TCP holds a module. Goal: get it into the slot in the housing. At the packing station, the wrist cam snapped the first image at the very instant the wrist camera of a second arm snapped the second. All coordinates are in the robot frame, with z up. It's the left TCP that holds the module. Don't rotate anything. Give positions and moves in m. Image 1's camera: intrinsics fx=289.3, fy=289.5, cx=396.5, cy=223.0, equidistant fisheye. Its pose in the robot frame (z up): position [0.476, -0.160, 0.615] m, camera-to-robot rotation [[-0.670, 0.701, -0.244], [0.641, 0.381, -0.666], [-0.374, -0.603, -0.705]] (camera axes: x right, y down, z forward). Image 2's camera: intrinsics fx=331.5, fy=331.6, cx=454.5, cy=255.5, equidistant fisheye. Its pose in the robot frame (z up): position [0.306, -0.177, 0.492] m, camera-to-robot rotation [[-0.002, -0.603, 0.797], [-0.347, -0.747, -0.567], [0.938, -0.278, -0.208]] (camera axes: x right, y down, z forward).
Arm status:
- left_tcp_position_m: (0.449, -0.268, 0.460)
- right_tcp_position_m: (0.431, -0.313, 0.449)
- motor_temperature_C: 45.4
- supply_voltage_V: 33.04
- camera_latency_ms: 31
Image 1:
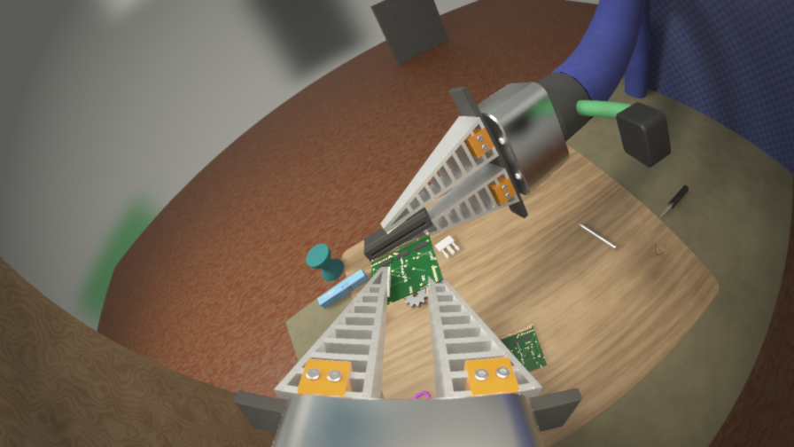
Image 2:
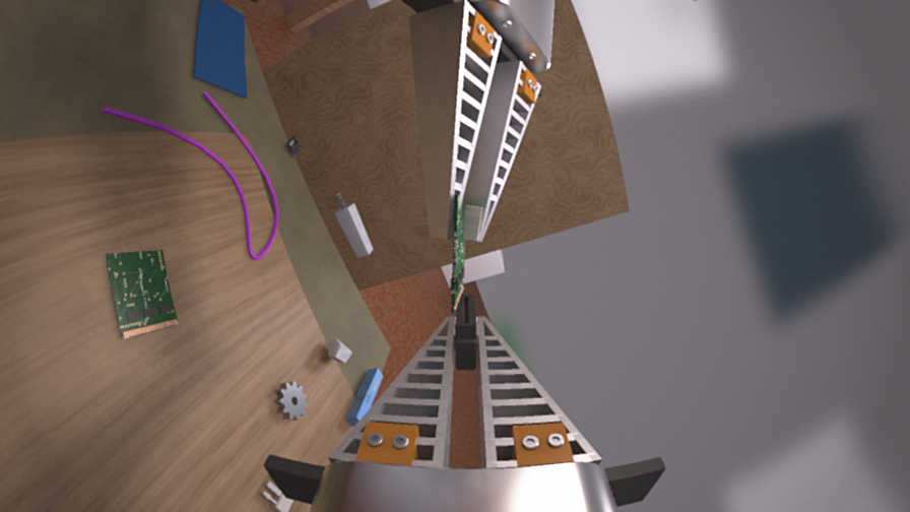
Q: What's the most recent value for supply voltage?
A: 33.04 V
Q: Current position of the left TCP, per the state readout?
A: (0.449, -0.268, 0.460)
